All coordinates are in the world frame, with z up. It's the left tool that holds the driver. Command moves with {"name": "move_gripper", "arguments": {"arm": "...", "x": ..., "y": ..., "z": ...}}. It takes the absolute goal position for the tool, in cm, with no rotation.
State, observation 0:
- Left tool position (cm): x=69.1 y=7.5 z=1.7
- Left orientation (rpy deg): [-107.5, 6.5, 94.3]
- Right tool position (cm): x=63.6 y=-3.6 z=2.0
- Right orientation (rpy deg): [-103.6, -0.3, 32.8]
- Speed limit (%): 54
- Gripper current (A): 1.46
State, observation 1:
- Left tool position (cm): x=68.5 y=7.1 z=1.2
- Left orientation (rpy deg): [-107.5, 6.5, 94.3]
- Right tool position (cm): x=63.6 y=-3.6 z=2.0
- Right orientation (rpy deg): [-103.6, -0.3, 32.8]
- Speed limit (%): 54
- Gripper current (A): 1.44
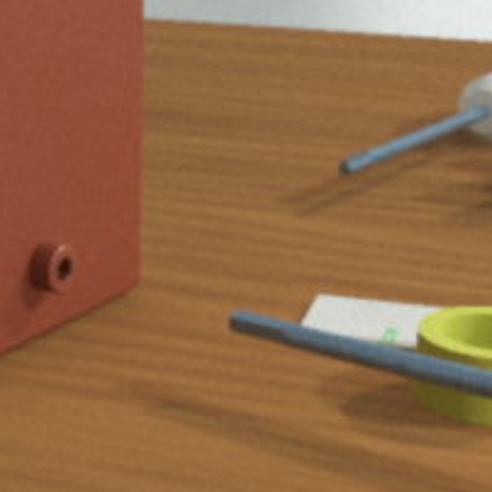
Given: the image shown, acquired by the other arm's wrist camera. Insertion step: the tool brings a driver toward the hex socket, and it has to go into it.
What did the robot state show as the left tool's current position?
x=68.5 y=7.1 z=1.2
